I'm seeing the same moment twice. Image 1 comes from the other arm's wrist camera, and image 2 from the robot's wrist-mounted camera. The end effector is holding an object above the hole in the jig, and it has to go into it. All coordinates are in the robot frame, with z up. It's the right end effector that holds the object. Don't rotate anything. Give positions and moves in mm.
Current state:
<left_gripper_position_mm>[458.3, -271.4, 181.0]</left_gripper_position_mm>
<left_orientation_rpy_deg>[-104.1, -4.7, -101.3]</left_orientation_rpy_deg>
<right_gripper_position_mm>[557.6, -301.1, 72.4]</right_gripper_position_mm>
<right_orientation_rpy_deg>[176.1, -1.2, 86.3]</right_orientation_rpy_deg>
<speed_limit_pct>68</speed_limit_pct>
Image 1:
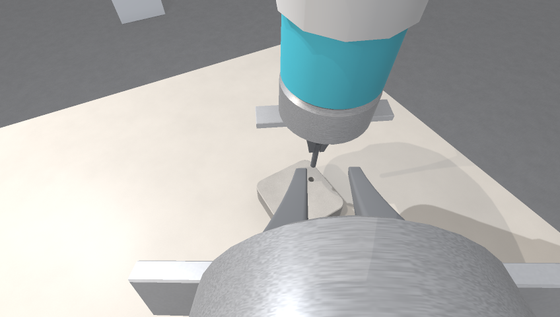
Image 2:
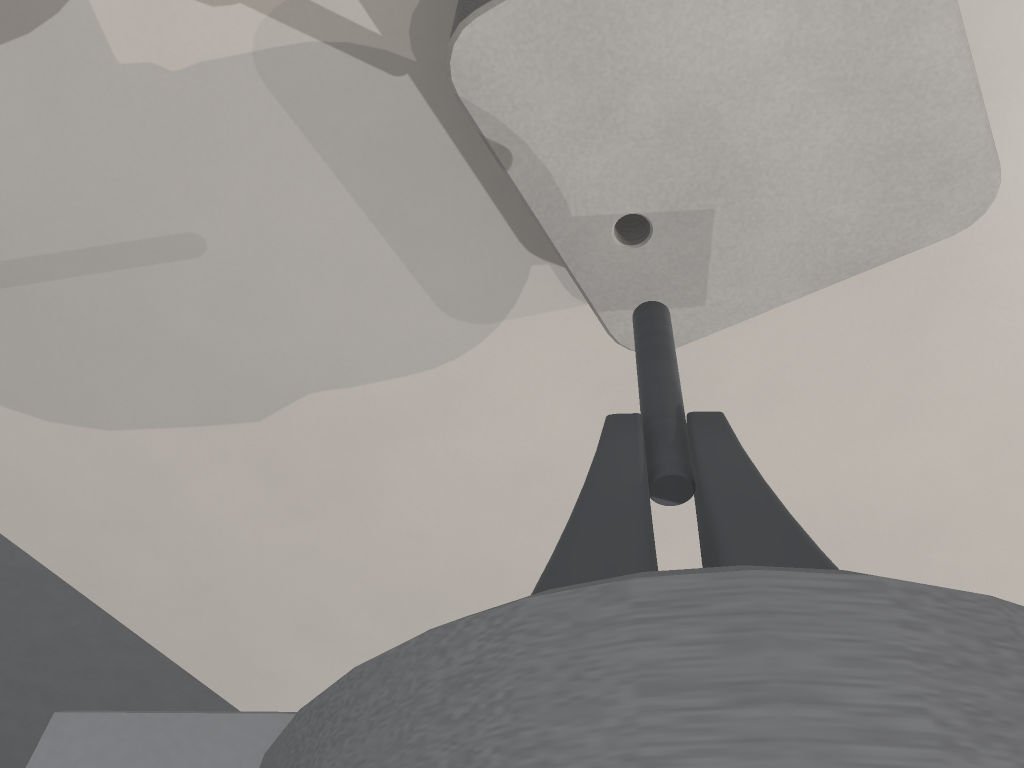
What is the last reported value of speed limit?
68%
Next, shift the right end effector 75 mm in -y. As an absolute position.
[557.6, -376.1, 72.4]
